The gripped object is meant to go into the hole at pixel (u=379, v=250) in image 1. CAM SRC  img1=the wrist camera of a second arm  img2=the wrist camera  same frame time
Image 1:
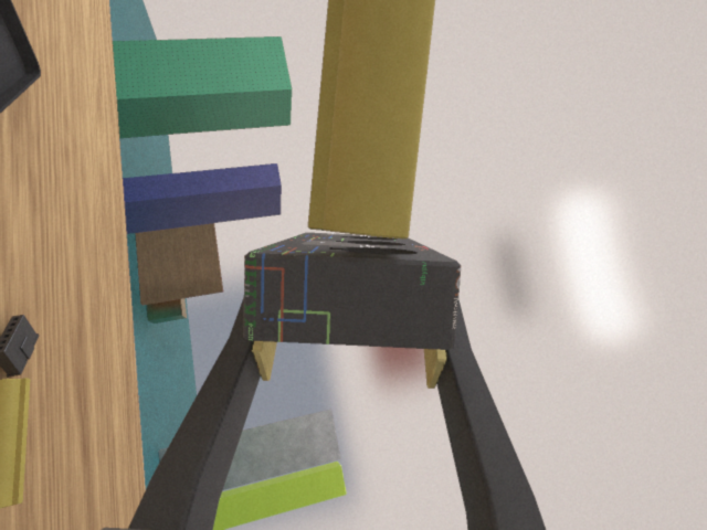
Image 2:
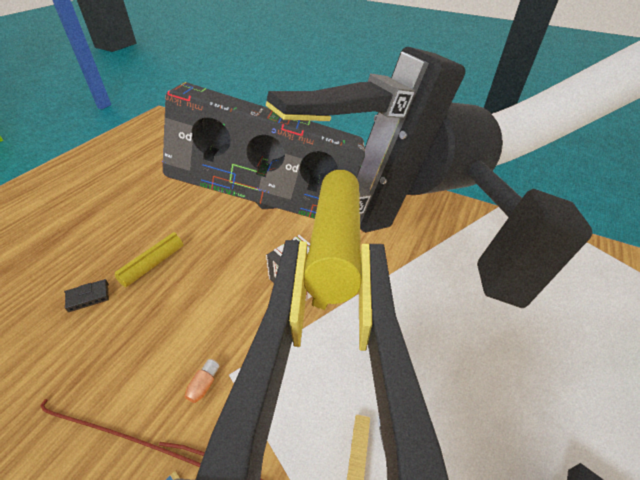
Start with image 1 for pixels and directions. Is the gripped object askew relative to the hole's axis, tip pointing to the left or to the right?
left

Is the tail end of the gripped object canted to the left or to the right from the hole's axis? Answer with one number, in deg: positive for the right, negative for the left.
3

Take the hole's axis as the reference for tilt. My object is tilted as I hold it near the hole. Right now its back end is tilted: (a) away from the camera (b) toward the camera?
a

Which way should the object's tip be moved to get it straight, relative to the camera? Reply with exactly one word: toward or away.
away

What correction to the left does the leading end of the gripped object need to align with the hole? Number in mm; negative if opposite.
-3.5

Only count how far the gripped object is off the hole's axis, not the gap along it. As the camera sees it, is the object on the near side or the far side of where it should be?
the near side

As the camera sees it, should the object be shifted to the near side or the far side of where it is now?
the far side

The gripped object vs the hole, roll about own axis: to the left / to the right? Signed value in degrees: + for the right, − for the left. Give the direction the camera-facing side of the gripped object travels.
-5

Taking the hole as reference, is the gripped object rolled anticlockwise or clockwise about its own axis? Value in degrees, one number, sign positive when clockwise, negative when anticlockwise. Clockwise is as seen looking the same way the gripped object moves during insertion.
5
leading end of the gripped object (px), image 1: (365, 234)
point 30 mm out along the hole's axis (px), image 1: (385, 126)
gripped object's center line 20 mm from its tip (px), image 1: (375, 141)
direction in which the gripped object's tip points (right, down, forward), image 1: [-0.10, 0.99, 0.09]
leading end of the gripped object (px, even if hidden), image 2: (340, 187)
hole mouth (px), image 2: (318, 169)
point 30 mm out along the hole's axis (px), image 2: (313, 197)
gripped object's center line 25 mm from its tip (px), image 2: (338, 209)
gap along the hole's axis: 4.4 mm
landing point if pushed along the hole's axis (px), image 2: (340, 183)
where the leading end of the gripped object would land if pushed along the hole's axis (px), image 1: (364, 254)
